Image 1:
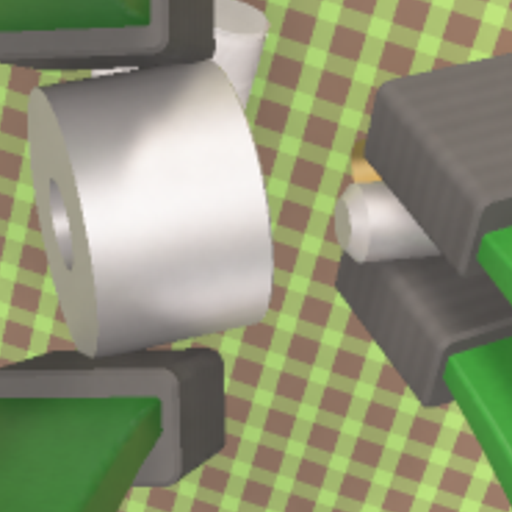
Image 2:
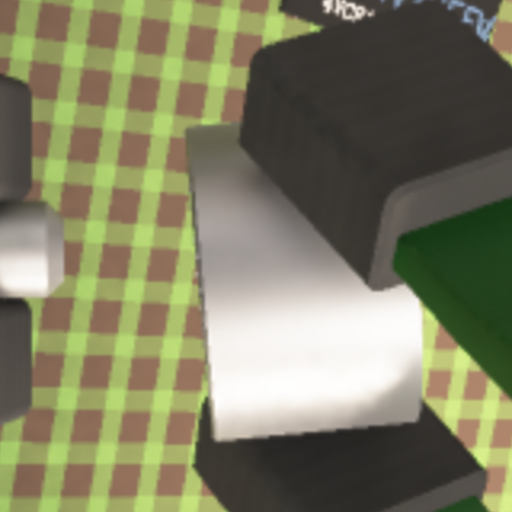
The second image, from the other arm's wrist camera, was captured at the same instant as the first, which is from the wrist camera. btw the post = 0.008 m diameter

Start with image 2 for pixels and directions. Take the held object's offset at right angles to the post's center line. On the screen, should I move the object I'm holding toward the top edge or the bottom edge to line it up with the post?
top

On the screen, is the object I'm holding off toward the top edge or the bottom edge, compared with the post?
bottom

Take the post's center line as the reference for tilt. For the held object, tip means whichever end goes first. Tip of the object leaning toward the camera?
No

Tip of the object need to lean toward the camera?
Yes

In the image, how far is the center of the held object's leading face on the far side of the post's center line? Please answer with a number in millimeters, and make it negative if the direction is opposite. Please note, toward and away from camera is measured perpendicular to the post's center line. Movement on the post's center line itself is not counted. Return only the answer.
3

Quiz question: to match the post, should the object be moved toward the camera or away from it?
Toward it

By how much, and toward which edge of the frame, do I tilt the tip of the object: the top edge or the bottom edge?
5.2° toward the top edge

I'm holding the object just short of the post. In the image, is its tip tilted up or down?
Down

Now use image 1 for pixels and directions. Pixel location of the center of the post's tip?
(342, 224)

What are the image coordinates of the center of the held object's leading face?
(230, 190)

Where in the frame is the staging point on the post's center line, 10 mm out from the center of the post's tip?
(246, 232)

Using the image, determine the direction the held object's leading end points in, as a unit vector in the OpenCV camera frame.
[0.93, -0.19, 0.31]

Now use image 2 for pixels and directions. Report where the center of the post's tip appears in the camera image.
(64, 249)

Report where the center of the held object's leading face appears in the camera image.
(198, 283)

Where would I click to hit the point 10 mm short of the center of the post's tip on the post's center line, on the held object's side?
(186, 249)

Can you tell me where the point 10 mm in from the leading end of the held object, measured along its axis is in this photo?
(317, 272)

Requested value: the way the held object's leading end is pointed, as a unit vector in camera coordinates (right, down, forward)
[-1.00, 0.09, -0.02]

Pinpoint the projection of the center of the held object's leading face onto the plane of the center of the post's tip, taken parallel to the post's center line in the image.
(63, 284)

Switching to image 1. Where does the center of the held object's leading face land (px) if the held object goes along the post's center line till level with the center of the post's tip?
(338, 182)
